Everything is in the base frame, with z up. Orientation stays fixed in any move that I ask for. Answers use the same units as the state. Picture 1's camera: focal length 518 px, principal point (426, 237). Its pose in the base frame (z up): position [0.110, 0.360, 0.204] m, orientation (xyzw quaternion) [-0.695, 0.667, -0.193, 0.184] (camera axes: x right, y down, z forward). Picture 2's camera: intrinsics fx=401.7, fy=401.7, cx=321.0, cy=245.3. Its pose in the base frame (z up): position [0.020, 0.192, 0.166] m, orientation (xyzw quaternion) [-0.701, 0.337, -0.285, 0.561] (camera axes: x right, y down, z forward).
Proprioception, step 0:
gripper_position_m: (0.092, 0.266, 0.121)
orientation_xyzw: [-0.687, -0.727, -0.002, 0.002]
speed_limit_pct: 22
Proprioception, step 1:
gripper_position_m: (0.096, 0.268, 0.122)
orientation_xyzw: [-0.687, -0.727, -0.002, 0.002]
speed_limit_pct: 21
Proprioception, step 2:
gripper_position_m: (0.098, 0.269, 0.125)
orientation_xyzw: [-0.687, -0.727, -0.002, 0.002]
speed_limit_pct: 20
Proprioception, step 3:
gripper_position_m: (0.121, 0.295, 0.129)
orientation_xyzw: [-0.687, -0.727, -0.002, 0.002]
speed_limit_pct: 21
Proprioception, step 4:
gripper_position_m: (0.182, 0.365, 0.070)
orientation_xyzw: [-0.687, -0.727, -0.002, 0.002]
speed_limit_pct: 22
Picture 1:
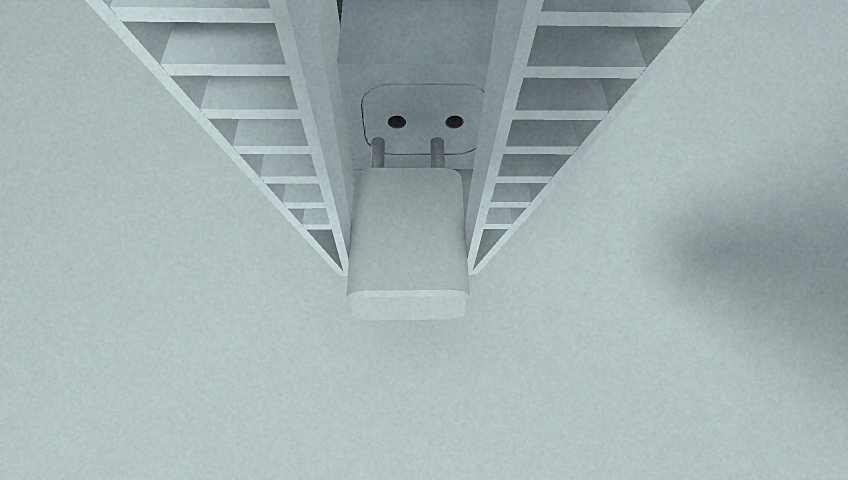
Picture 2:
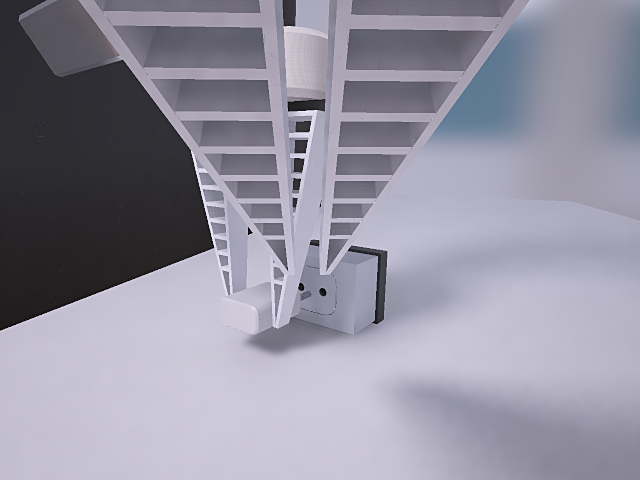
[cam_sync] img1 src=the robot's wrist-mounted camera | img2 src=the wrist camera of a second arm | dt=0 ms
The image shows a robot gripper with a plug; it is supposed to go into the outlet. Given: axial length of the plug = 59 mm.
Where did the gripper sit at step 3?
(0.121, 0.295, 0.129)

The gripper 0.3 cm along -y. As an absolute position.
(0.182, 0.362, 0.070)
